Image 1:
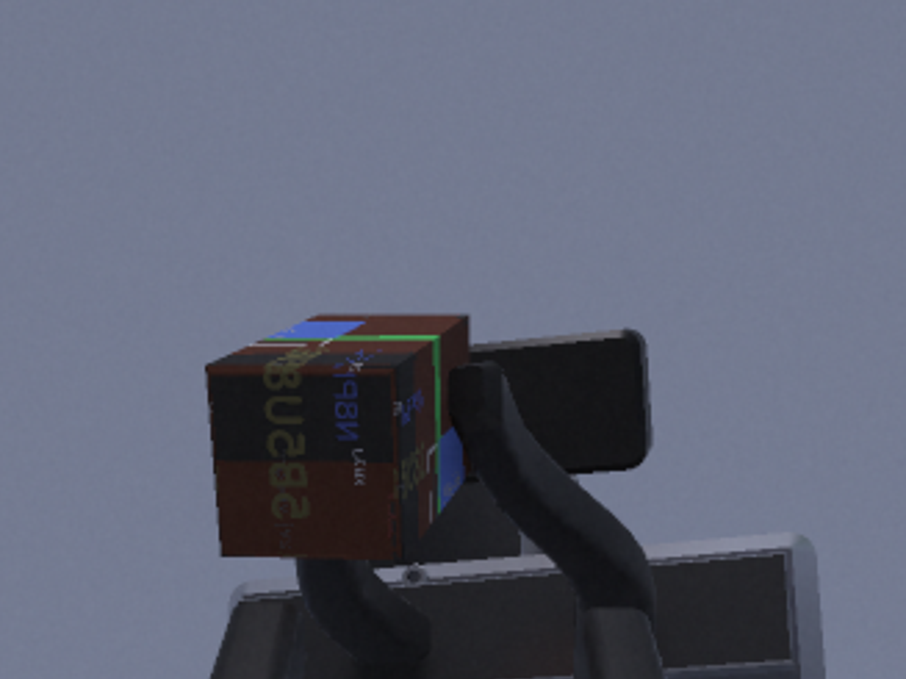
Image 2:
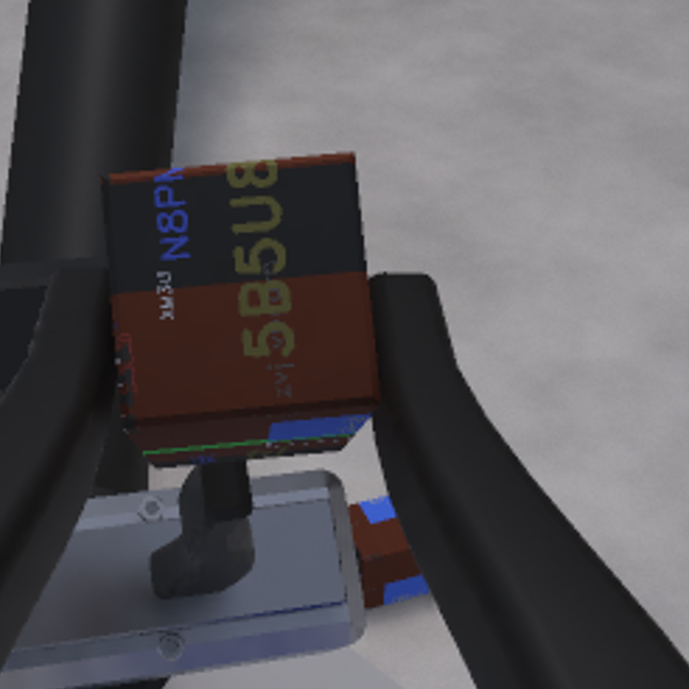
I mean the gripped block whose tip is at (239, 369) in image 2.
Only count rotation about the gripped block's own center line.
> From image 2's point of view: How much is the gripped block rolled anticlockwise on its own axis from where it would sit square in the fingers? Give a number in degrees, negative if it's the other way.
+6
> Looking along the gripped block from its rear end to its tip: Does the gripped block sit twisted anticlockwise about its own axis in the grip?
Yes
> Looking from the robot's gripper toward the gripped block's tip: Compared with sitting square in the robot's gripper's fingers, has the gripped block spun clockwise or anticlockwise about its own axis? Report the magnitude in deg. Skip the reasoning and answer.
Anticlockwise, 6°
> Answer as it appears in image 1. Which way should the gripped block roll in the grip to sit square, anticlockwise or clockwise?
Anticlockwise
